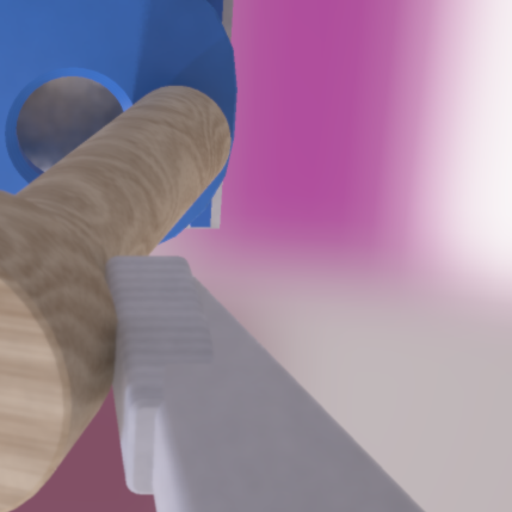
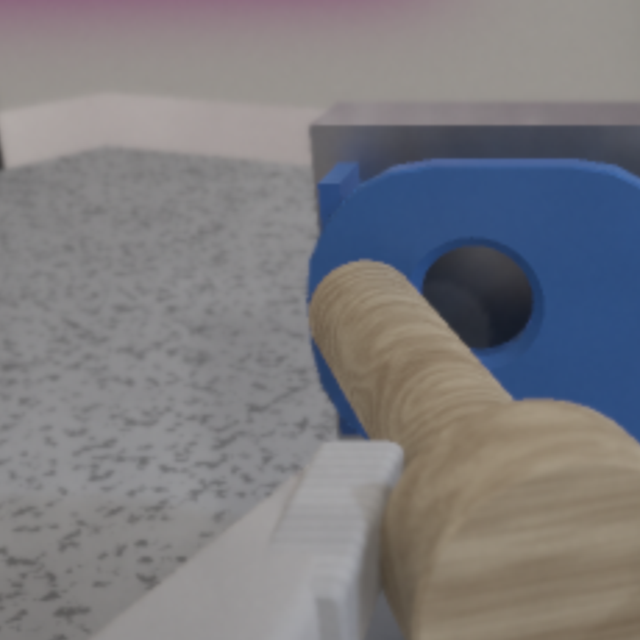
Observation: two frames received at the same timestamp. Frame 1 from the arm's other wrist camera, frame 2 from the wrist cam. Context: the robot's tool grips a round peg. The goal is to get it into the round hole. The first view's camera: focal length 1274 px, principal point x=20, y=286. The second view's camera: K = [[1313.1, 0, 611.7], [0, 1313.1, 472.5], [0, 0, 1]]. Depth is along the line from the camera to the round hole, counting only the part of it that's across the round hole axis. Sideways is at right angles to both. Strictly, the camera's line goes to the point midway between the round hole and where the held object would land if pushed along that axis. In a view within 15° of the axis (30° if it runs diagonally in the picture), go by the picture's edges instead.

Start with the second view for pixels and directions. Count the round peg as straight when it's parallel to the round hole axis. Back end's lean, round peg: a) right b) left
a
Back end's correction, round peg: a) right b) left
b
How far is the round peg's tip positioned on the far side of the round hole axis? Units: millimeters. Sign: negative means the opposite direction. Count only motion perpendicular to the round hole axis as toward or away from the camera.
7.0
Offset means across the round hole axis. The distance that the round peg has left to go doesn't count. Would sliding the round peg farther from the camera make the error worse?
Yes
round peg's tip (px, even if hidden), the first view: x=180, y=136
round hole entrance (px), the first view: x=71, y=134
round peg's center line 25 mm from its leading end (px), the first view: x=129, y=184
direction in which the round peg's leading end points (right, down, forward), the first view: [0.36, -0.34, 0.87]
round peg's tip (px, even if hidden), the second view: x=362, y=312
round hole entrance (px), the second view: x=475, y=305
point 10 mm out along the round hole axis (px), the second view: x=467, y=327
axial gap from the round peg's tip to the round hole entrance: 2.4 mm
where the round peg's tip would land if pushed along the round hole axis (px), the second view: x=365, y=307
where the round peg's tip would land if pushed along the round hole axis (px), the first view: x=178, y=132
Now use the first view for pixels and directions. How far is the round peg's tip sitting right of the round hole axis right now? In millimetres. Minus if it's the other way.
14.6
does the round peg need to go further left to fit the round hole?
yes
